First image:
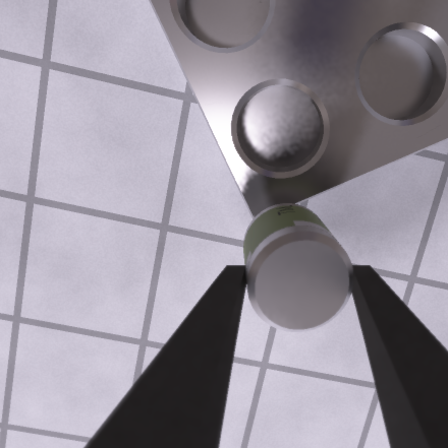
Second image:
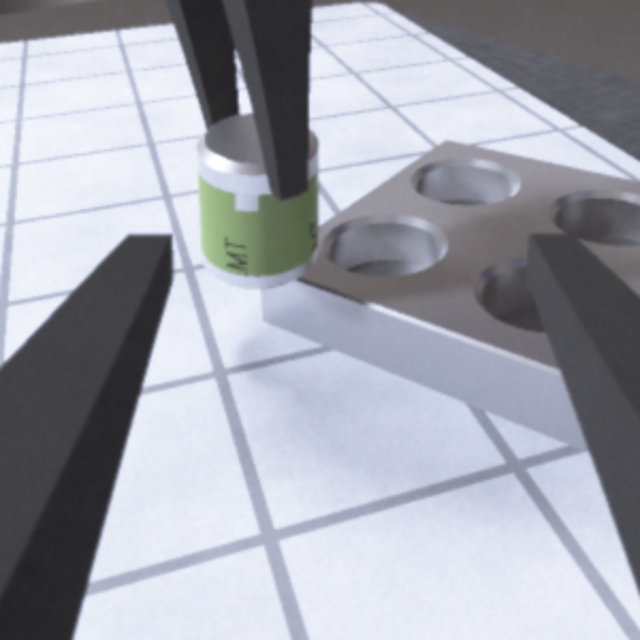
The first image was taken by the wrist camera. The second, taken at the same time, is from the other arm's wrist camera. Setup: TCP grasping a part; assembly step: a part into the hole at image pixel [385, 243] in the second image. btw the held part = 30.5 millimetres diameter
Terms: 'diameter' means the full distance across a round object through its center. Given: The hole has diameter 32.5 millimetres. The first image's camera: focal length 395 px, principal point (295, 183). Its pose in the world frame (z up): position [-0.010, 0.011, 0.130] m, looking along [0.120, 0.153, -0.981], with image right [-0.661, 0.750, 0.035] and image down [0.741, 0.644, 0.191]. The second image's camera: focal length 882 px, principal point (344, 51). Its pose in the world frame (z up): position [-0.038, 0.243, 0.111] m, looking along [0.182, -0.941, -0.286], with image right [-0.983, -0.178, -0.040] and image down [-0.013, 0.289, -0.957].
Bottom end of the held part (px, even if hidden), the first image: (285, 242)
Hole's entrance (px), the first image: (280, 129)
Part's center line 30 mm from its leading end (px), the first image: (299, 276)
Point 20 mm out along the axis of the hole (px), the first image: (280, 133)
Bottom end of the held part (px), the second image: (260, 257)
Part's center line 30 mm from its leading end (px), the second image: (258, 158)
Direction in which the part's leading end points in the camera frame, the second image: [-0.02, 0.92, 0.39]
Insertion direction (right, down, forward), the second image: [0.04, 0.96, 0.29]
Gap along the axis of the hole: 9.3 mm
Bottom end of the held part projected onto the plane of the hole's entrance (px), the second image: (262, 288)
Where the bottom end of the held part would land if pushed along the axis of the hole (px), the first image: (284, 234)

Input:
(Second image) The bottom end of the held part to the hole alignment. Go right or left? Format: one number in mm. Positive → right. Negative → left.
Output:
34.8

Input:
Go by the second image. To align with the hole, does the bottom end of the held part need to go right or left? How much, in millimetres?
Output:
Right, 34.8 mm

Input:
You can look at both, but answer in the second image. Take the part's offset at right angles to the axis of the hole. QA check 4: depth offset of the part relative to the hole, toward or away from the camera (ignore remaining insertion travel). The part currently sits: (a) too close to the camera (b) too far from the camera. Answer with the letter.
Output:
a

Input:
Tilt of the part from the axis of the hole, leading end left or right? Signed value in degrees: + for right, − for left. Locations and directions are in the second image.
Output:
-3

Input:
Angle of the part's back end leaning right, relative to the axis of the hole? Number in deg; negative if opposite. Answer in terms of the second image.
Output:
3

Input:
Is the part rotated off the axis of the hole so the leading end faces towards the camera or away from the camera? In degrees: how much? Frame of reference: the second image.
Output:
Away, 6°

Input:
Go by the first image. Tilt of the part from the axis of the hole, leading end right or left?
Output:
Left

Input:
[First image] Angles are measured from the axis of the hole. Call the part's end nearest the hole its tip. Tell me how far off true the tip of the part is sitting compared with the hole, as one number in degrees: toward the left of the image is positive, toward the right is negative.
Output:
7°
